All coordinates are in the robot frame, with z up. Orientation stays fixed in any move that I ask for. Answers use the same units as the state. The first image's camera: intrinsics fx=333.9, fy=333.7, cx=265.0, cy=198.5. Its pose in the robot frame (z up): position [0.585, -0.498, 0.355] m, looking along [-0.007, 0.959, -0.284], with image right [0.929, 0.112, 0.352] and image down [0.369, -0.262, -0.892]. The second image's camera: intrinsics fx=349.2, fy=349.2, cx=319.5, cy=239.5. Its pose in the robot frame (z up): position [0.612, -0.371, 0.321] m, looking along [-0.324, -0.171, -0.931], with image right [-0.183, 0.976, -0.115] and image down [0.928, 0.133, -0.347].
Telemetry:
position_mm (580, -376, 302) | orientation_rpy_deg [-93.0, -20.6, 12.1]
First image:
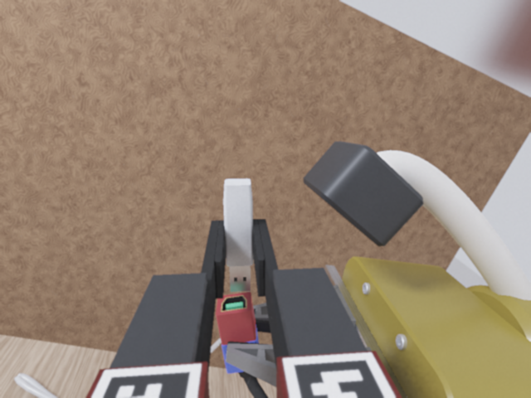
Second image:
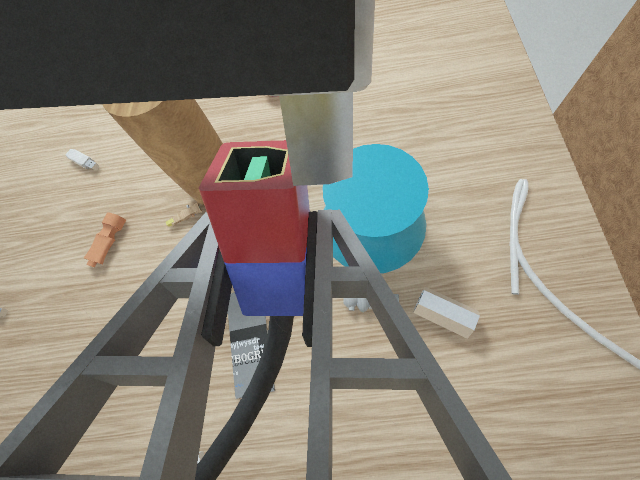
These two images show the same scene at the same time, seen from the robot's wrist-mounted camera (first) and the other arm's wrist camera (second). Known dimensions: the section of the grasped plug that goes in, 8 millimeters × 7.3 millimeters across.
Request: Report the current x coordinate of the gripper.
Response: 580 mm
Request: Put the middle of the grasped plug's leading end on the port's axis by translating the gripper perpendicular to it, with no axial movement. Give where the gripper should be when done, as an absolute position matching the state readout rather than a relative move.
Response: (580, -386, 301)
